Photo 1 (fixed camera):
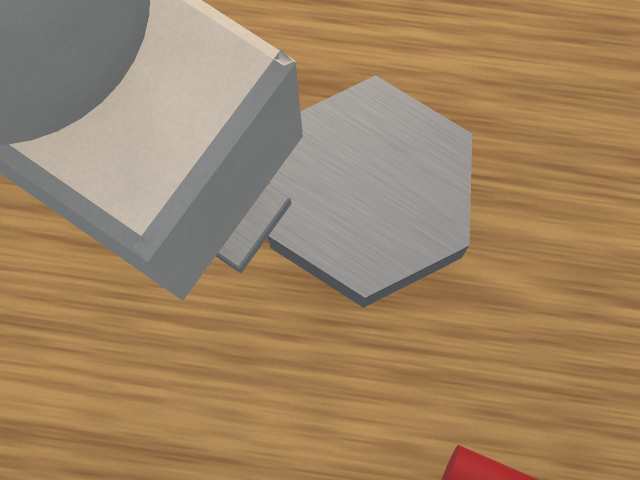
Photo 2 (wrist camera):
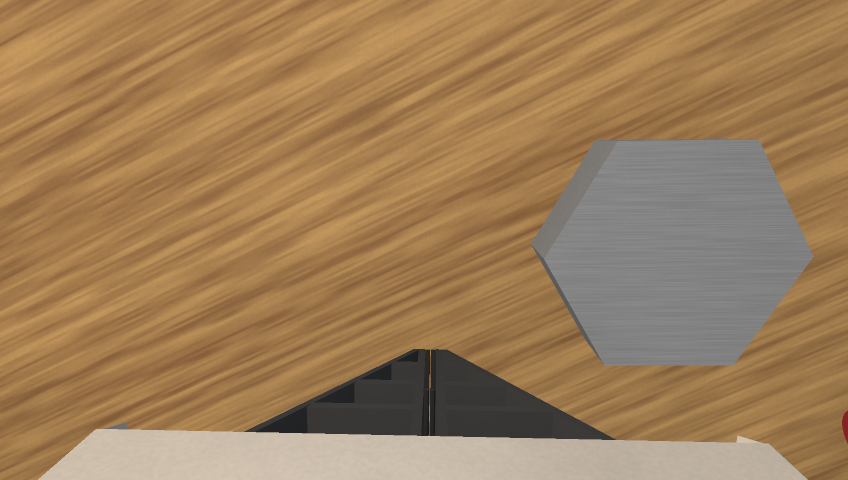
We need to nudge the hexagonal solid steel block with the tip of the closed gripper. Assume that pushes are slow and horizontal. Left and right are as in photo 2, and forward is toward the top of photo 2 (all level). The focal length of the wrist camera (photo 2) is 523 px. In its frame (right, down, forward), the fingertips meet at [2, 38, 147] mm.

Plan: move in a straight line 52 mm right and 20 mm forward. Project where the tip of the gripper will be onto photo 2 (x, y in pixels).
[621, 305]

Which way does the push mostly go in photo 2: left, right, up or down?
right

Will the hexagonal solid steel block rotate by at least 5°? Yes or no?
Yes

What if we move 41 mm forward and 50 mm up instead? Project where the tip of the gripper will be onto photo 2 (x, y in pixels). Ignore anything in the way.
[428, 285]

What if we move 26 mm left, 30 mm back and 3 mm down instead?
[342, 461]

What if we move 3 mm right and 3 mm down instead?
[440, 368]

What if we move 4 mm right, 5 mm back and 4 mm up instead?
[443, 395]
